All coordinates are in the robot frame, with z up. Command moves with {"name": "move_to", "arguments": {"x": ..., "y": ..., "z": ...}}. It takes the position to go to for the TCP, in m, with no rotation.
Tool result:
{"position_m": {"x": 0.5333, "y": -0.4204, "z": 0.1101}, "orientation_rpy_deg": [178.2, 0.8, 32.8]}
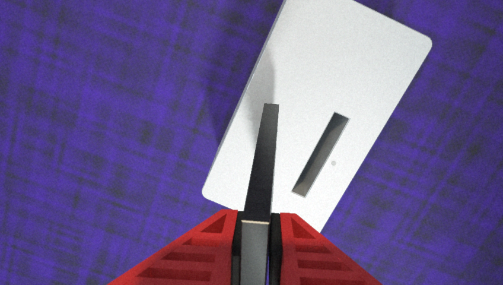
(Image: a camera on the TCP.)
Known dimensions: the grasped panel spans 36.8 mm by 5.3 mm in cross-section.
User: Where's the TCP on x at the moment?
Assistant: 0.5333
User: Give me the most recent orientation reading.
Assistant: [178.2, 0.8, 32.8]
